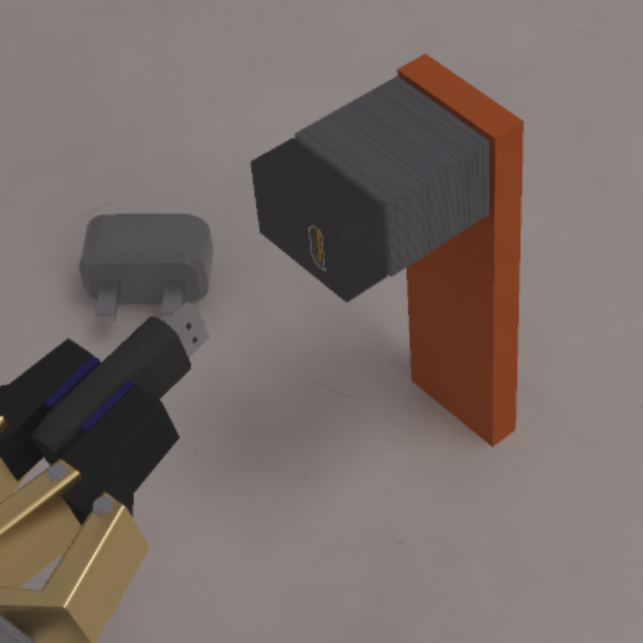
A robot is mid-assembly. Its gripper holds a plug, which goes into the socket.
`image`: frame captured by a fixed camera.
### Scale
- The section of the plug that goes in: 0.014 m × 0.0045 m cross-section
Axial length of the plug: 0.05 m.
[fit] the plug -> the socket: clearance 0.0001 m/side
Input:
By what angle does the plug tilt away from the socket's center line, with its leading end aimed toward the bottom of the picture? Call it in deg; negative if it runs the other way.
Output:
-12

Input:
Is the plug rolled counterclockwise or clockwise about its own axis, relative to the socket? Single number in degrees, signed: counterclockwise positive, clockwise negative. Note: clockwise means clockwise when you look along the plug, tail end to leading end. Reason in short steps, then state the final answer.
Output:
Across its leading end, its midline runs from (190, 313) to (203, 321)
Matched to the socket, that would run from (191, 313) to (203, 321)
So it's rolled about 1° clockwise
=> -1
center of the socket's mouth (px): (316, 246)
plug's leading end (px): (197, 317)
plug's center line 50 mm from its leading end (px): (51, 458)
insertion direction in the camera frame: [0.68, -0.50, 0.53]
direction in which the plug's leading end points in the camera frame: [0.58, -0.68, 0.45]
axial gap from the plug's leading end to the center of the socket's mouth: 38.9 mm
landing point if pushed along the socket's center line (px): (317, 244)
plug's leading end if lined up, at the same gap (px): (197, 320)
